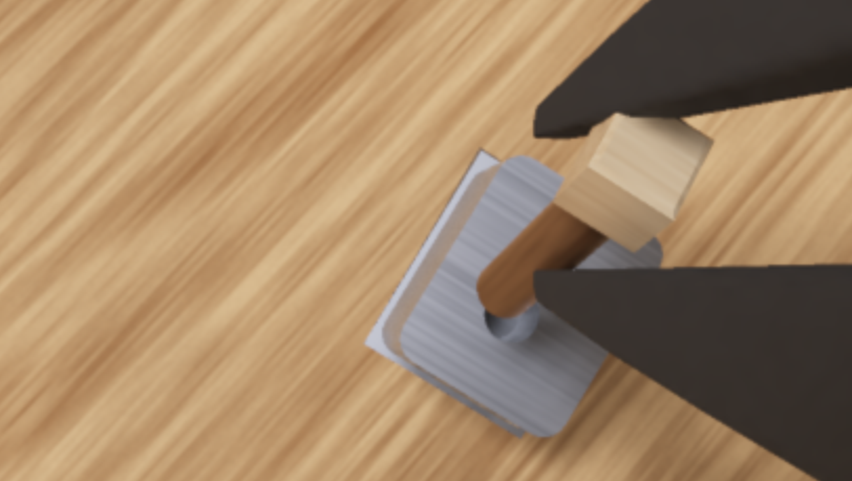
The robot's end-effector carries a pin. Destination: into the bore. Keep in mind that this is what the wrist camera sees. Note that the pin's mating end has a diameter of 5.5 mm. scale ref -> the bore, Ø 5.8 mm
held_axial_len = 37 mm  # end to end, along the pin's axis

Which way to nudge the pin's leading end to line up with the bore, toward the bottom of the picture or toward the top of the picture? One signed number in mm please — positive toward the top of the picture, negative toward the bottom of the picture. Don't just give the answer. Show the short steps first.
Tip at (504, 289), bore at (511, 314)
Gap along the axis ≈ 20.9 mm
Pushed straight in, it lands at (474, 289)
Its miss has a component of 25.7 px toward the top of the picture
Scale that way ≈ 9.72 px/mm
Offset = 25.7 / 9.72 = 2.6 mm
Answer: -2.6
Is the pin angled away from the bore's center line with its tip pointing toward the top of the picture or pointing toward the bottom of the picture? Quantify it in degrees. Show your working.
Tip at (504, 289)
30 mm back along its center line: (621, 181)
If it were straight, that would be at (564, 290)
The difference has a component of 109.8 px toward the top of the picture
At about 13.15 px/mm, that's 109.8 / 13.15 = 8.3 mm
Its tail end leans asin(8.3 / 30) = 16° that way, so its tip points toward the bottom of the picture
Answer: 16 deg down
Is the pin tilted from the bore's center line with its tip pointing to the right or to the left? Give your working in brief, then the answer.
Tip at (504, 289)
30 mm back along its center line: (621, 181)
If it were straight, that would be at (564, 290)
The difference has a component of 61.0 px to the right
At about 12.91 px/mm, that's 61.0 / 12.91 = 4.7 mm
Its tail end leans asin(4.7 / 30) = 9° that way, so its tip points to the left
Answer: left
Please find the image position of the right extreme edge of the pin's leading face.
(533, 290)
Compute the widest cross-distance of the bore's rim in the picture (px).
56
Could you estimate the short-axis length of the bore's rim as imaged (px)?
55
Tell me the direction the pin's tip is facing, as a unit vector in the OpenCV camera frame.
[-0.29, 0.28, 0.92]
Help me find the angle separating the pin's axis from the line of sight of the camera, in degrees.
24
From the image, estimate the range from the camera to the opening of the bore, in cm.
19.0 cm
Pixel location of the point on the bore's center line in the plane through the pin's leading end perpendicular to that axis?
(546, 318)
